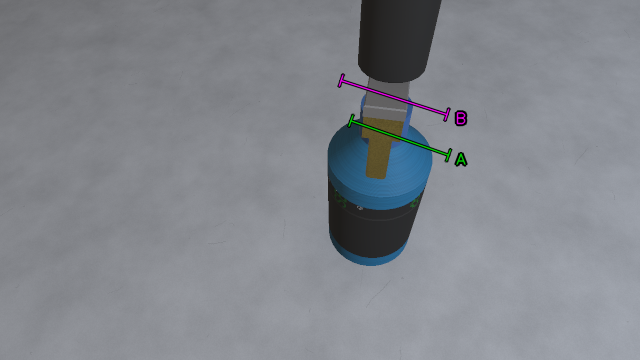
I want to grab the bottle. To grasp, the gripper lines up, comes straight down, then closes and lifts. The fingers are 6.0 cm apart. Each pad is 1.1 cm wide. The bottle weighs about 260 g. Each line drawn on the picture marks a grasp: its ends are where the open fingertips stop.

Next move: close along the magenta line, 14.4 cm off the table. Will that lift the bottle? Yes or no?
No
